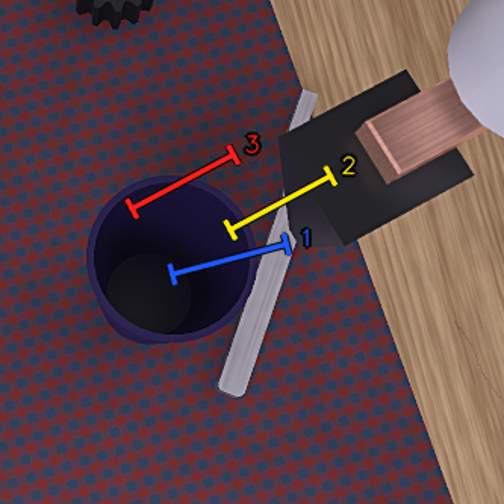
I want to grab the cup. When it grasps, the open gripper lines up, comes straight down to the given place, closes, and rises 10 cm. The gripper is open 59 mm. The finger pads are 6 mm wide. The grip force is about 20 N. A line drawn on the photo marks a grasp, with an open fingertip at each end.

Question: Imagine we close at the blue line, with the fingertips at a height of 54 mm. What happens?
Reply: It's held firmly, and lifts cleanly.
